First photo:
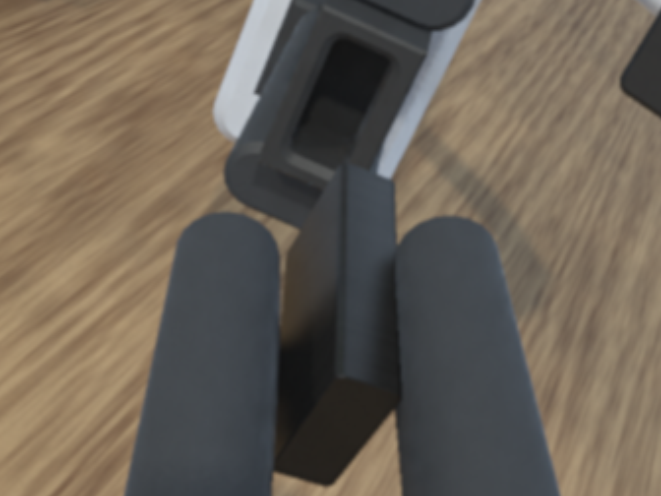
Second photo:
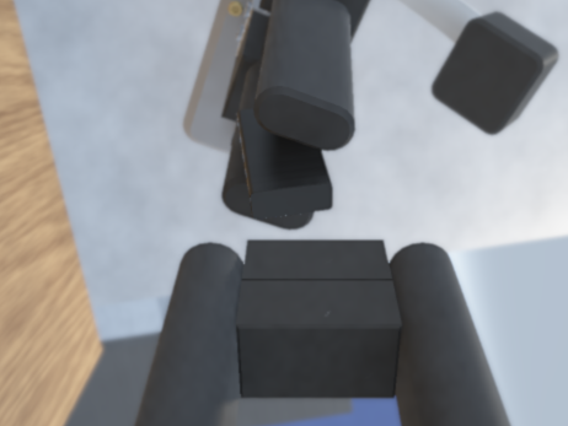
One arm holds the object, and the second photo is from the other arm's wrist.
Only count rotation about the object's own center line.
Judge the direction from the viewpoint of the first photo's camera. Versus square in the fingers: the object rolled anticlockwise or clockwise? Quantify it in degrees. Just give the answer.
clockwise, 23°
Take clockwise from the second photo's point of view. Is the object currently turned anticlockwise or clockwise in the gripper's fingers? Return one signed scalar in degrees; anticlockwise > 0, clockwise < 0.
23
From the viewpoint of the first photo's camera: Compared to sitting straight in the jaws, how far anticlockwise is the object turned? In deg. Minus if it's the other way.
-23
